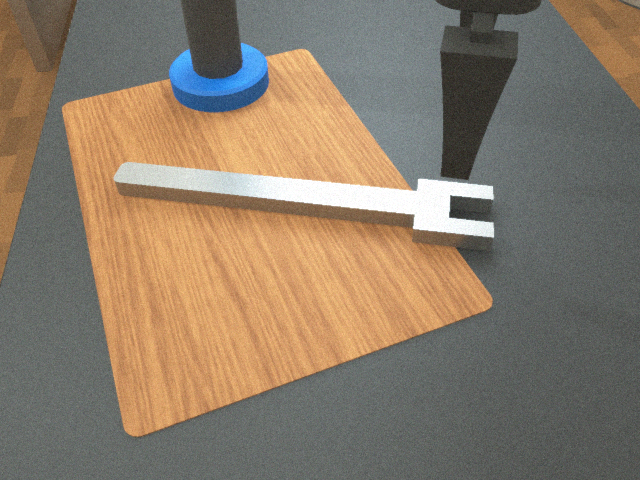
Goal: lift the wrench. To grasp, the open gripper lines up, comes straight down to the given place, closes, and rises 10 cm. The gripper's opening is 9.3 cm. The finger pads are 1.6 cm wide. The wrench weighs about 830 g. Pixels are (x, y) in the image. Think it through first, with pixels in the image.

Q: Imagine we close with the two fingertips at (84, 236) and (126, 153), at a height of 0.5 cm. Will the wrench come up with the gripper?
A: Way in: clear.
The fingers overlap it by 0.9 cm from their tips.
They only catch its edge, so the first finger pushes it aside.
Answer: No.
